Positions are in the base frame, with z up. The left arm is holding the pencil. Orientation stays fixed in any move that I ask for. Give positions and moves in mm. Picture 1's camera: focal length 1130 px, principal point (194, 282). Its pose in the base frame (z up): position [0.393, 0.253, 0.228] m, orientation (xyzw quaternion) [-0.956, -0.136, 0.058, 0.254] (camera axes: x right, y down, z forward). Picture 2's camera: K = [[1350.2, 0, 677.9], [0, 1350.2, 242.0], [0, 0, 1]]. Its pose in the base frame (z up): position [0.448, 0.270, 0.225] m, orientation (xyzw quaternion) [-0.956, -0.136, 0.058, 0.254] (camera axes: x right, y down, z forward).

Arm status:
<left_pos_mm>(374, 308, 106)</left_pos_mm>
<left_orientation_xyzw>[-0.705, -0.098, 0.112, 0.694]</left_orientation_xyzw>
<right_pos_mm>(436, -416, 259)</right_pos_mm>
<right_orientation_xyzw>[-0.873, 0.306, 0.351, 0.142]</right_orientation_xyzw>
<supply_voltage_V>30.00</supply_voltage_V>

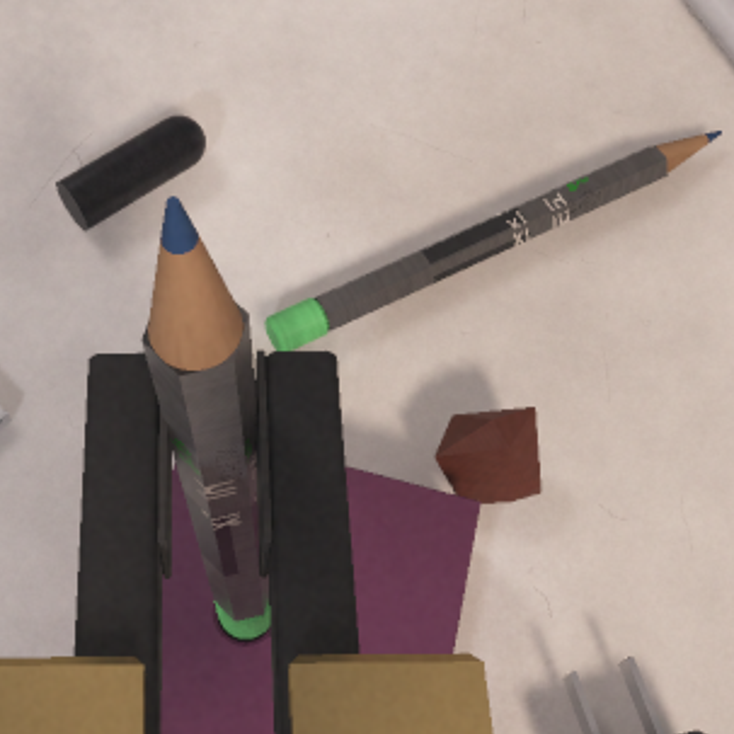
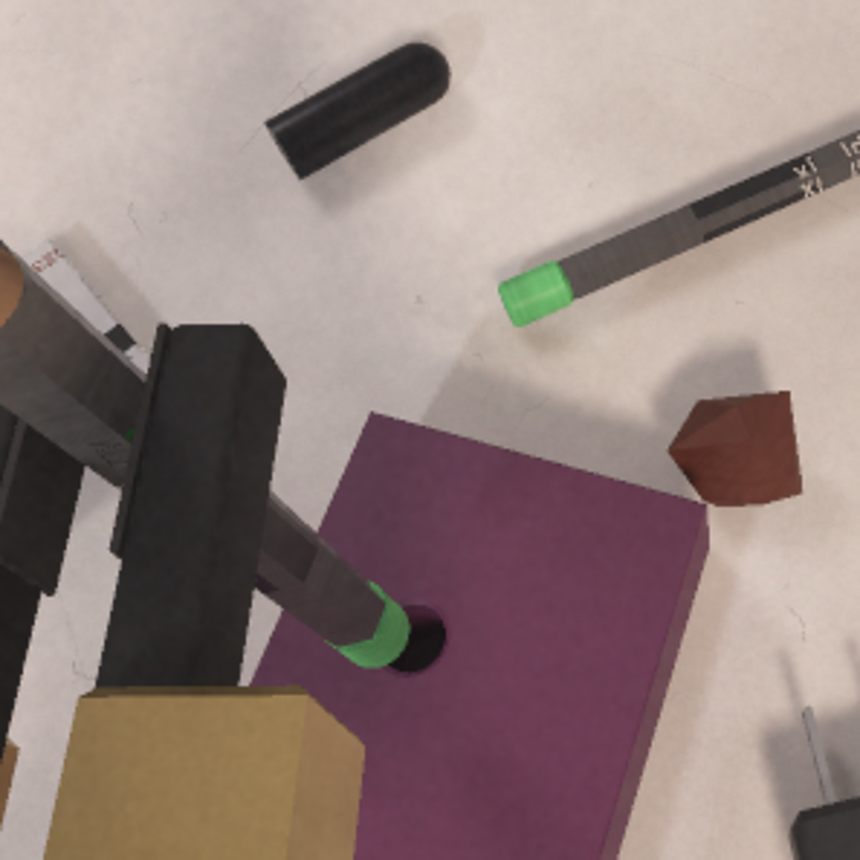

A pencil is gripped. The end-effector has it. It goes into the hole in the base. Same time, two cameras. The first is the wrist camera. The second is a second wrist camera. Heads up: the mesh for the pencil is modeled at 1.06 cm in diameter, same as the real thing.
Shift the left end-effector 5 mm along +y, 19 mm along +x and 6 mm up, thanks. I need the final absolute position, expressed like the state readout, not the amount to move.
(393, 313, 112)
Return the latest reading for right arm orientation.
[-0.873, 0.306, 0.351, 0.142]
